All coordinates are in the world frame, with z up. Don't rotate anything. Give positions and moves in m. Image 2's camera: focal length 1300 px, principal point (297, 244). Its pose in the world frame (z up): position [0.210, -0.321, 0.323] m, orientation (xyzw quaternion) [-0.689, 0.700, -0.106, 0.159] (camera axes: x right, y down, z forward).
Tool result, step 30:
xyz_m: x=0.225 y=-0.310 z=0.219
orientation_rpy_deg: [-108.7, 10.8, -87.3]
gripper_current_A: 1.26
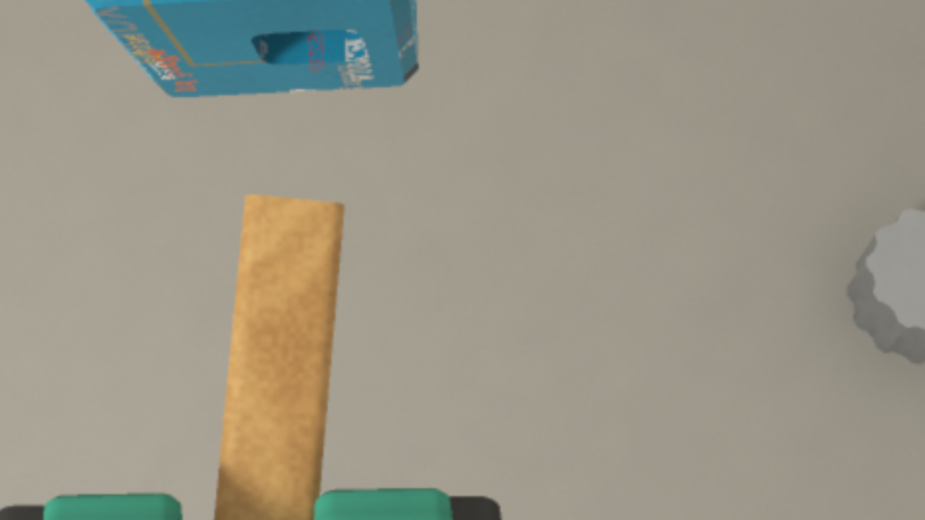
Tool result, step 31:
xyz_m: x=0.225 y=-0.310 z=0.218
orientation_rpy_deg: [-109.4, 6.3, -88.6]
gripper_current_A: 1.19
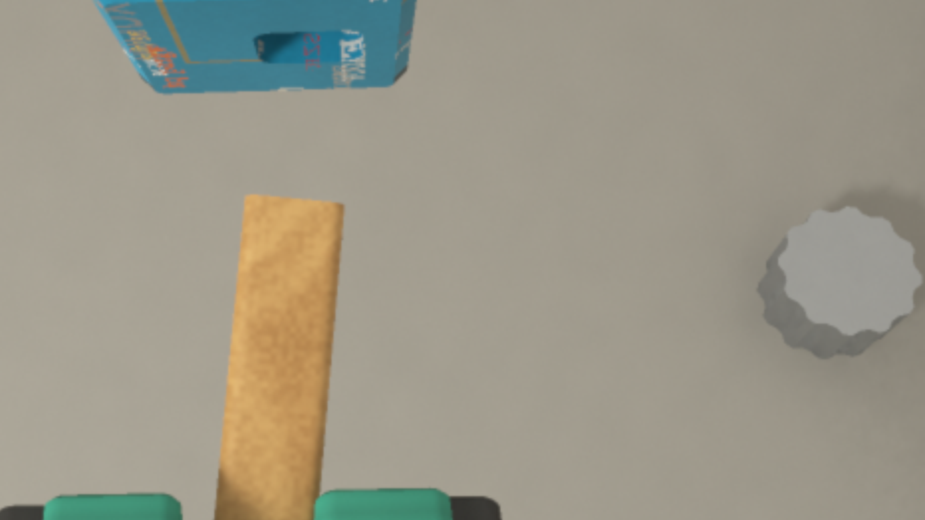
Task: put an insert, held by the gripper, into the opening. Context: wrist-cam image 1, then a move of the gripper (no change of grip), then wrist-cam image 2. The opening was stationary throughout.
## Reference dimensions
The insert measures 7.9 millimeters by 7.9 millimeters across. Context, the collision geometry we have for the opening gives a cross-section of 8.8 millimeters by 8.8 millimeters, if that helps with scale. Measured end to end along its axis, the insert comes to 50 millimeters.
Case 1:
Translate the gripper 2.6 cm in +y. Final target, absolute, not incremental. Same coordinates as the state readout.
x=0.225 y=-0.284 z=0.218
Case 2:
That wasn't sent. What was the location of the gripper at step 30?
x=0.225 y=-0.310 z=0.219
